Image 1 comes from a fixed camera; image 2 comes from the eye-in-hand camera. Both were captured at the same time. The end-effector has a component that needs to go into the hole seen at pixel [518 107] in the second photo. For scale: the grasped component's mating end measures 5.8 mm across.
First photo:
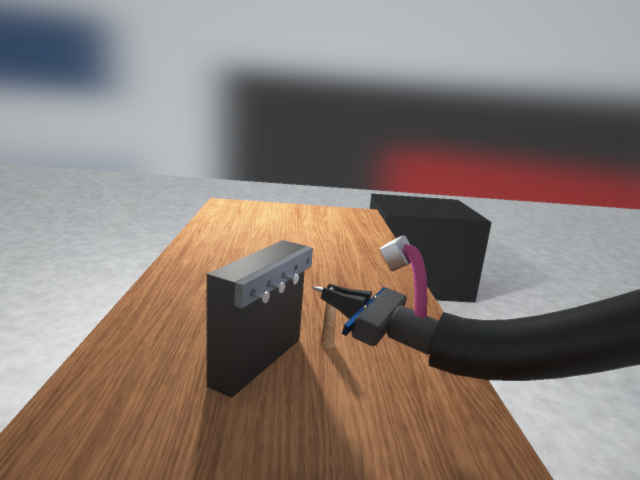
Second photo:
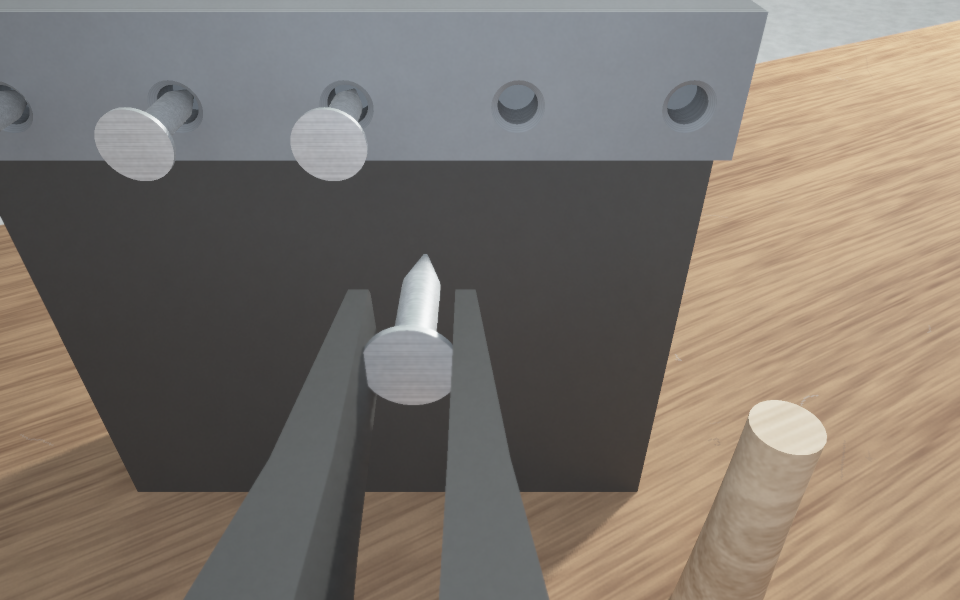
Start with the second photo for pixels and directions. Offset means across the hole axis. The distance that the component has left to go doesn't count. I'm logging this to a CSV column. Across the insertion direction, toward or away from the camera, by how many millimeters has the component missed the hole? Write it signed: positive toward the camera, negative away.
-13
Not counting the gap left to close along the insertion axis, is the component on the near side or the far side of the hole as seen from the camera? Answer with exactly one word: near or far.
far
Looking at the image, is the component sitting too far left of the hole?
Yes
